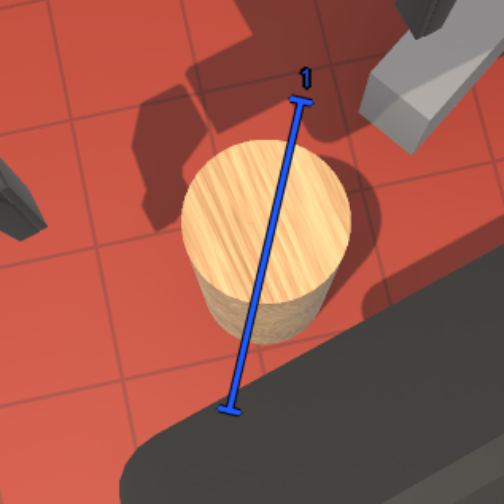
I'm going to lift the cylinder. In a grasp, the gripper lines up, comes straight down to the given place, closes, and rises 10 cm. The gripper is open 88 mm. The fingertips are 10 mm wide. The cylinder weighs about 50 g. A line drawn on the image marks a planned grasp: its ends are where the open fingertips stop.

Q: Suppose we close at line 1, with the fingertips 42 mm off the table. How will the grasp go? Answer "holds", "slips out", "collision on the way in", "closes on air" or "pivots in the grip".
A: holds
